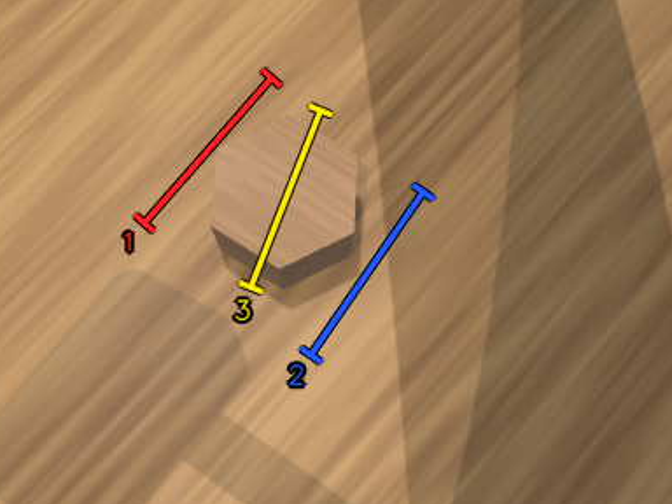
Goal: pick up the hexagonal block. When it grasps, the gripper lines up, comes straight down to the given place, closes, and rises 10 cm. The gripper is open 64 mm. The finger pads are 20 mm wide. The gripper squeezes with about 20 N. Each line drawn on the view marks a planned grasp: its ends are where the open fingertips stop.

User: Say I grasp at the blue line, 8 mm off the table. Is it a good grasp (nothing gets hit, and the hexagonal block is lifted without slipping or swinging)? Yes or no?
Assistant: No
